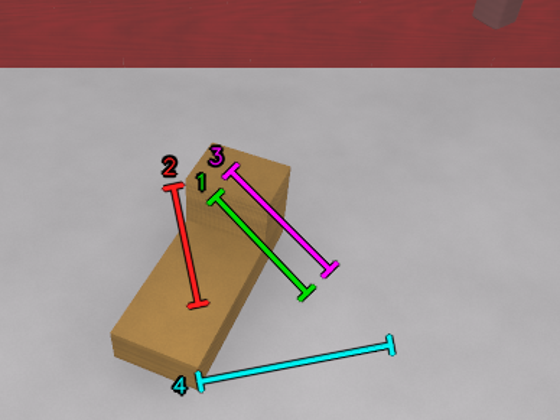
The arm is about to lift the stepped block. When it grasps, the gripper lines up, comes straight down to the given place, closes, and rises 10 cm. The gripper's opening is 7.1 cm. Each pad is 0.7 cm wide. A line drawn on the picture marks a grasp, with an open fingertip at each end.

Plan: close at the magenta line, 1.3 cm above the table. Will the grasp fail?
Yes
